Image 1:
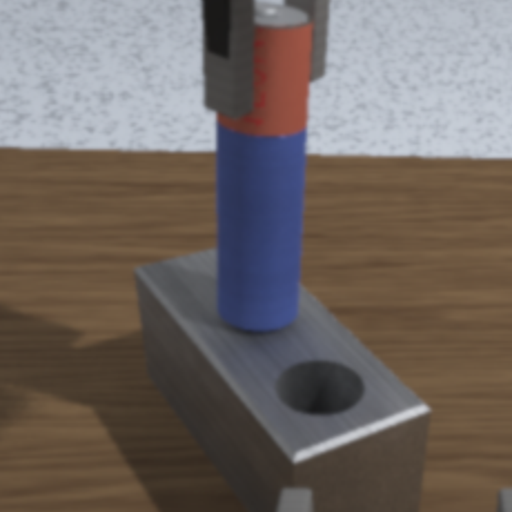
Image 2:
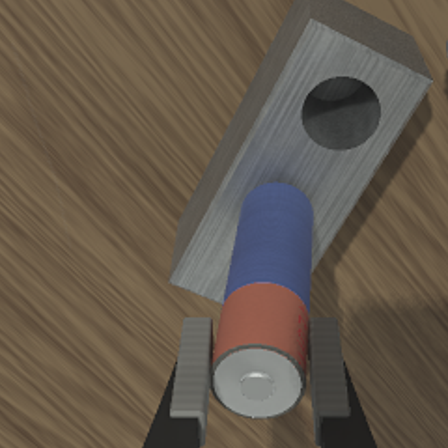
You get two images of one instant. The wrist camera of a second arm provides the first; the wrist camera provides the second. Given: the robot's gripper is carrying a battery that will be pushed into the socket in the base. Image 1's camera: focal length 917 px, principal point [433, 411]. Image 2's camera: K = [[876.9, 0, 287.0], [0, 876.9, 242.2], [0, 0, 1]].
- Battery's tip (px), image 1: [258, 310]
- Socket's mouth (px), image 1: [320, 386]
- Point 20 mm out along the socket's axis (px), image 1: [321, 307]
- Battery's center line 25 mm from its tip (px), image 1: [260, 209]
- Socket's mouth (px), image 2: [341, 114]
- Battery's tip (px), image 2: [277, 214]
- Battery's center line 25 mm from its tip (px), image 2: [270, 268]
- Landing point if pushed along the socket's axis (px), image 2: [277, 212]
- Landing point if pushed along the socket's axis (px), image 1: [258, 313]

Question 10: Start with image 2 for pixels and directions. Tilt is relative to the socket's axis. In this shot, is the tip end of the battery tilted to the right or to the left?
It's tilted to the right.

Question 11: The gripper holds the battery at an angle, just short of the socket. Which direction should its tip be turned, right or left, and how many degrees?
Left, 4 degrees

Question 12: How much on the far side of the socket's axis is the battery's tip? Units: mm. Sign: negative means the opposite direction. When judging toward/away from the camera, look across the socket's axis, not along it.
+24.7

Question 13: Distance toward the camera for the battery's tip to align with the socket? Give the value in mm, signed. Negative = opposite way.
+24.7
